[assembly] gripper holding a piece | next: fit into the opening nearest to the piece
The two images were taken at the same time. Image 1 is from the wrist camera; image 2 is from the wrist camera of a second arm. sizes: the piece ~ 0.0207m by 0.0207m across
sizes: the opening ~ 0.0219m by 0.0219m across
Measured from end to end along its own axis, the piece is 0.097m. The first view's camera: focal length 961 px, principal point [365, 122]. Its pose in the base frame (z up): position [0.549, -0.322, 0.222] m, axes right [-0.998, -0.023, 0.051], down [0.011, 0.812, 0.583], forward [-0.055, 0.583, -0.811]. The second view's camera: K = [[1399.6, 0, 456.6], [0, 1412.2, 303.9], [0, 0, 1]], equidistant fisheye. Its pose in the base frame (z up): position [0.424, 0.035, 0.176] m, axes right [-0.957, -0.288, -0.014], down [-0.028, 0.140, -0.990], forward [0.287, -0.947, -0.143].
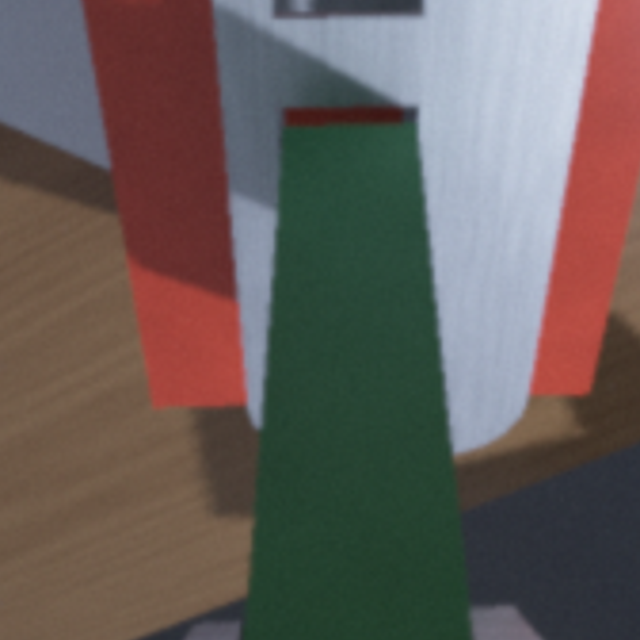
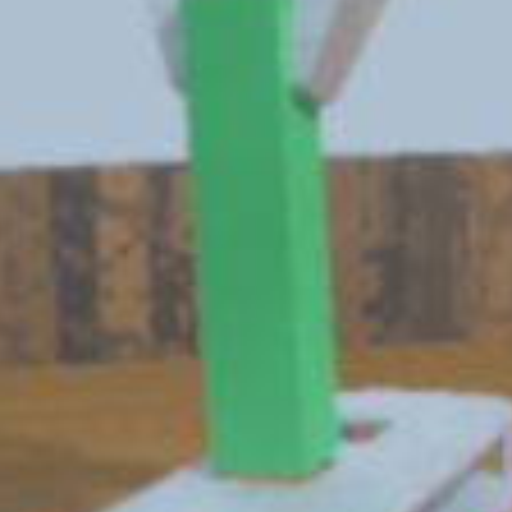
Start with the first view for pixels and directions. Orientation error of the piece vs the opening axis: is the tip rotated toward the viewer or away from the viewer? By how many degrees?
1 degree toward
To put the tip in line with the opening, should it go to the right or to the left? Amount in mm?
0.5 mm left
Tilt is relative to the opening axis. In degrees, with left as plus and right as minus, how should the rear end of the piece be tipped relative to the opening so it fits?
-2°
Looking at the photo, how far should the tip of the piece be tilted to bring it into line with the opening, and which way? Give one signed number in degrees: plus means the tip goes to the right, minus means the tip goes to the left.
-2°
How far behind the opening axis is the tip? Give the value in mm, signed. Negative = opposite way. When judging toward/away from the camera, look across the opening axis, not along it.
+1.1
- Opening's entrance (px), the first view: [348, 162]
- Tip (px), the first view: [352, 176]
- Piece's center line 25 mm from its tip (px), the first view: [354, 294]
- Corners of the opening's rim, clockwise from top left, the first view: [277, 107], [418, 105], [412, 213], [282, 215]
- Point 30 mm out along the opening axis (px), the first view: [355, 299]
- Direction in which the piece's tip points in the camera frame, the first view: [-0.02, -0.60, 0.80]
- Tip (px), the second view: [277, 459]
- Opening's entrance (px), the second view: [277, 468]
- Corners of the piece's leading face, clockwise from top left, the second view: [212, 471], [251, 445], [340, 447], [306, 474]
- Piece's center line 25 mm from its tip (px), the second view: [268, 341]
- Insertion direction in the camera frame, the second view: [0.01, 0.99, 0.14]
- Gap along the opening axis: 2.3 mm
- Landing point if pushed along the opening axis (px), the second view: [278, 470]
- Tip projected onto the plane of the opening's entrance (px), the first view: [351, 167]
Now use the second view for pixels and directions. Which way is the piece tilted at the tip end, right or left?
Right
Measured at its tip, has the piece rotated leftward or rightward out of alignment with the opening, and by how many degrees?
Rightward, 2°
